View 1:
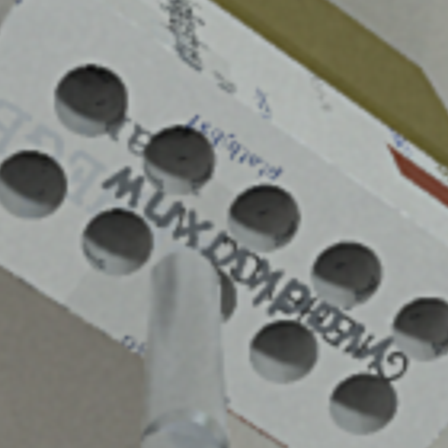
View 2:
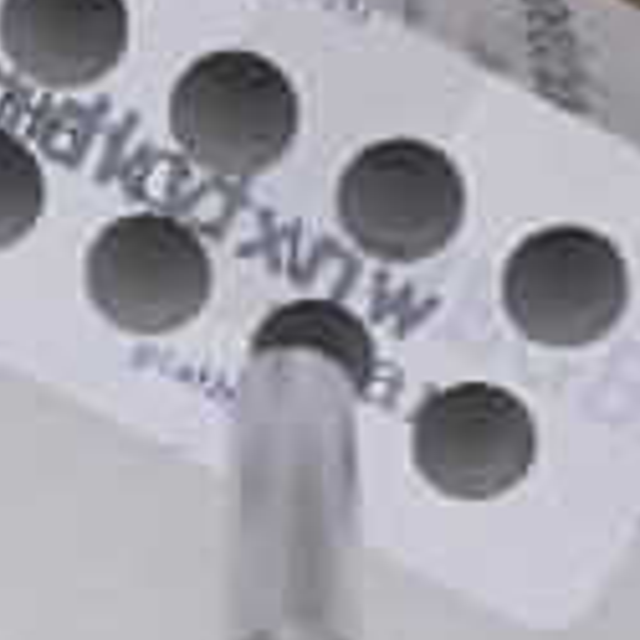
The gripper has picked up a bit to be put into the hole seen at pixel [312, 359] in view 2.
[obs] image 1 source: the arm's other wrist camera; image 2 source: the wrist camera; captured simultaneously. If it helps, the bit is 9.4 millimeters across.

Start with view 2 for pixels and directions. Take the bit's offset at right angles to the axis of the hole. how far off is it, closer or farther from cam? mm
closer, 7.0 mm
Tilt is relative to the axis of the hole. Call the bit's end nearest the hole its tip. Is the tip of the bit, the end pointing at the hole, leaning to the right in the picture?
No
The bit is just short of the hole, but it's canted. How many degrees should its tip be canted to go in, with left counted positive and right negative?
-2°
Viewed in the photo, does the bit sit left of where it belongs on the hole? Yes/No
Yes
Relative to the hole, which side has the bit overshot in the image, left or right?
Left
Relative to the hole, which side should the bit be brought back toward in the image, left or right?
Right
